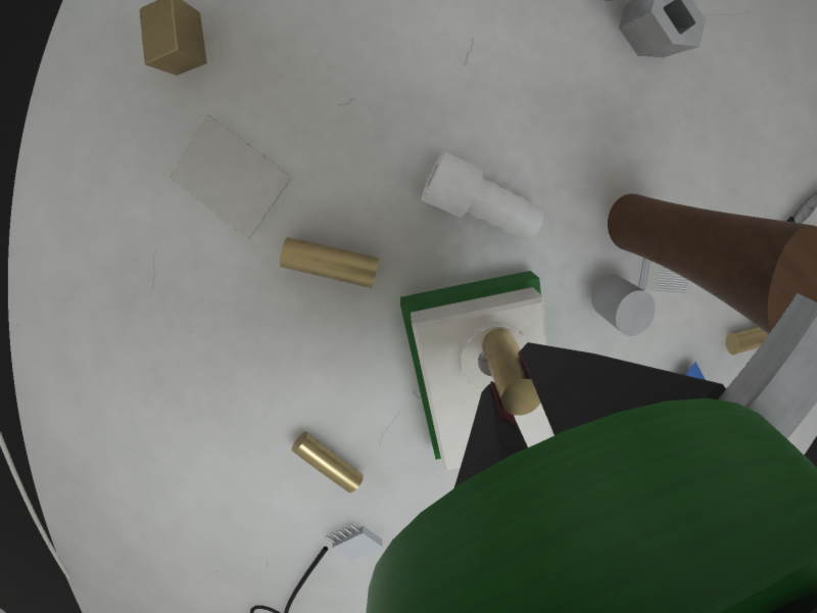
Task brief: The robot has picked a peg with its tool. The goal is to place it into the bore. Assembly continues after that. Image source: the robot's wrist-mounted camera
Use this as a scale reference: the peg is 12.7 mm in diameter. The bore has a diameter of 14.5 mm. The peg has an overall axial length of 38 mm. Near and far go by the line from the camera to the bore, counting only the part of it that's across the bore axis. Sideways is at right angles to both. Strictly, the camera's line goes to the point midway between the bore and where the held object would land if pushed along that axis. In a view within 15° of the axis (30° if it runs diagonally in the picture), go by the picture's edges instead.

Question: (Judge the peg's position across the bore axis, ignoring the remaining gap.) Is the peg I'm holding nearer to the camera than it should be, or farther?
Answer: It's nearer than it should be.
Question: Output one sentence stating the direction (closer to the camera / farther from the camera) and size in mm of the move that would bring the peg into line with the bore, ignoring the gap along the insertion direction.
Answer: Move it 5.9 mm farther from the camera.
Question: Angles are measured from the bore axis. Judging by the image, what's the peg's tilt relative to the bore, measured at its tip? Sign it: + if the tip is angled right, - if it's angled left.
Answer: 2°
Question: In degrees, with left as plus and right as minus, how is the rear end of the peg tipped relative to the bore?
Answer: +2°
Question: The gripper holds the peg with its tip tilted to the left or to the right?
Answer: The tip is tilted to the right.
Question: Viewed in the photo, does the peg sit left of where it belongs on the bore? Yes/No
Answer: No
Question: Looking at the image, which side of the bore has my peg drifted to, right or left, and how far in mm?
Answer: Right, 3.6 mm
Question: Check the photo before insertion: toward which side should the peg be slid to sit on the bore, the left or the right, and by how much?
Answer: The left, 3.6 mm
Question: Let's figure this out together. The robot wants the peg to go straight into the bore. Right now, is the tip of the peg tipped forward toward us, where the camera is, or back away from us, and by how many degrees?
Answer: Back away from us, 2 degrees.
